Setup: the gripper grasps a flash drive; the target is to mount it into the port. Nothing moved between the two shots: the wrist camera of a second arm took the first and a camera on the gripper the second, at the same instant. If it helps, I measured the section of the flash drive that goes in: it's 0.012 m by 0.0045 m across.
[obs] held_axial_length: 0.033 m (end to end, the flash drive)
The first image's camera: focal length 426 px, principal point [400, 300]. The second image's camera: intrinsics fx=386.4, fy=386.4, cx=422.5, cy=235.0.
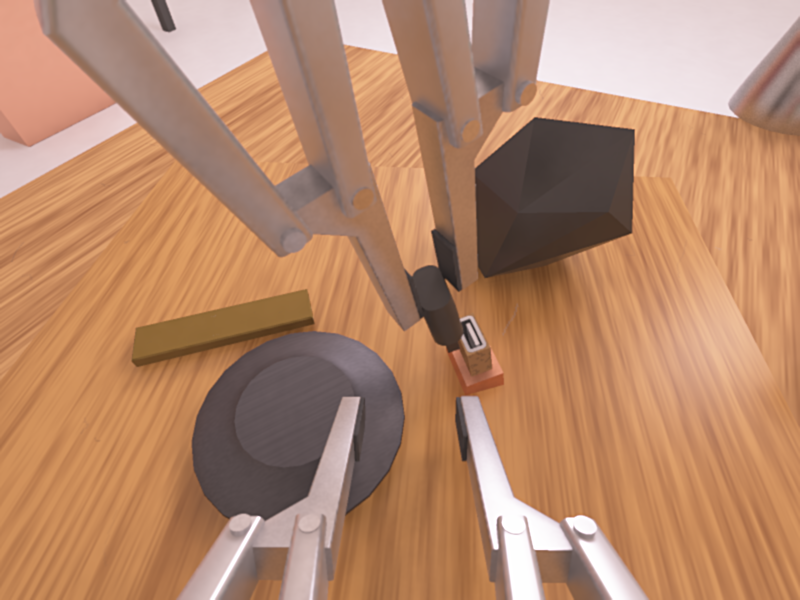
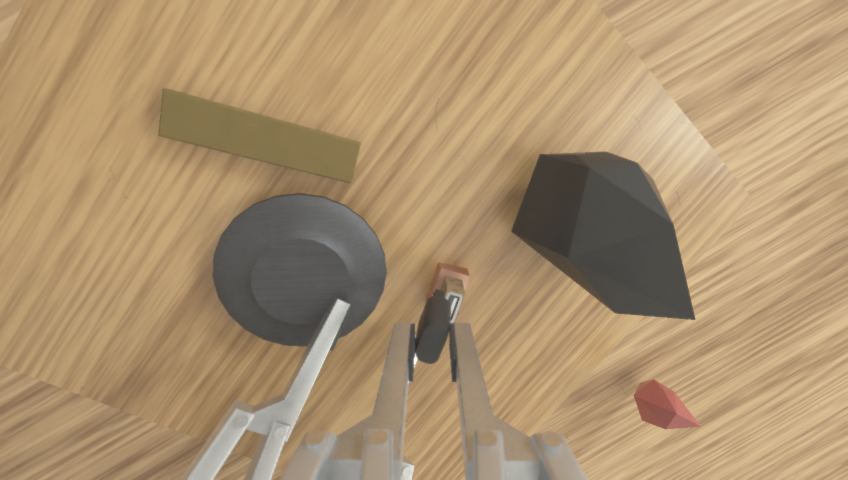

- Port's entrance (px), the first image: [470, 333]
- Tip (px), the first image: [449, 337]
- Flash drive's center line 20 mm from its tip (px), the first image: [438, 309]
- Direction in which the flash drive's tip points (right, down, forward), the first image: [0.26, 0.52, 0.82]
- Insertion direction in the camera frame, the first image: [0.22, 0.58, 0.78]
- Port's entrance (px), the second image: [450, 307]
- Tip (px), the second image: [435, 301]
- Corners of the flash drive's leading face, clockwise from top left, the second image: [435, 288], [444, 291], [435, 314], [426, 310]
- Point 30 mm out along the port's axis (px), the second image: [456, 344]
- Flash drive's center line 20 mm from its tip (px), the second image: [433, 325]
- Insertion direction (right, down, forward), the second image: [0.00, -0.28, 0.96]
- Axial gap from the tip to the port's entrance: 0.6 mm
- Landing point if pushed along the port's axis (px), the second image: [435, 300]
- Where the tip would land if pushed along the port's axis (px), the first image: [449, 338]

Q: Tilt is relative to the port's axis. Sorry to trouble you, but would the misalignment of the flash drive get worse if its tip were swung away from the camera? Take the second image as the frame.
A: No

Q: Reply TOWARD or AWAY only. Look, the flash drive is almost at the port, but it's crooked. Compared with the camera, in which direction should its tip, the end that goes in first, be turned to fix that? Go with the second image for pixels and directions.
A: AWAY

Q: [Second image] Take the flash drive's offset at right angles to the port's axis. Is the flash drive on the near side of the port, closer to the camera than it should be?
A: Yes

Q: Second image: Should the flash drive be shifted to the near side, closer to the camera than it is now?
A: No

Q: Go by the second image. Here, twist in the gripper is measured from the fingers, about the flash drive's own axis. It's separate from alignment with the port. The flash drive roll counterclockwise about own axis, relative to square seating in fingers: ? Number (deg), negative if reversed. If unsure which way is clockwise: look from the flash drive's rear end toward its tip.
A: -19.6

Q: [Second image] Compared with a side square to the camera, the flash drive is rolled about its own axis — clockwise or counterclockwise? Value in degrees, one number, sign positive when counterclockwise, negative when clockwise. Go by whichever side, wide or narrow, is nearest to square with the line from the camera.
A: -14.3

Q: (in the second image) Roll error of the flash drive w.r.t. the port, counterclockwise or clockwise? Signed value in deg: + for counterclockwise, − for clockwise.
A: -2.2

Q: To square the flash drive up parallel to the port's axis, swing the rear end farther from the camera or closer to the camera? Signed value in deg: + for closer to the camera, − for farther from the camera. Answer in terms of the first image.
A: -3.9

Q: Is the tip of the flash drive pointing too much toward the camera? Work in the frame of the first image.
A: No

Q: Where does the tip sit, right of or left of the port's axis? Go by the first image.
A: Left

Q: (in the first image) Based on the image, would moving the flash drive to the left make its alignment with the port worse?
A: Yes
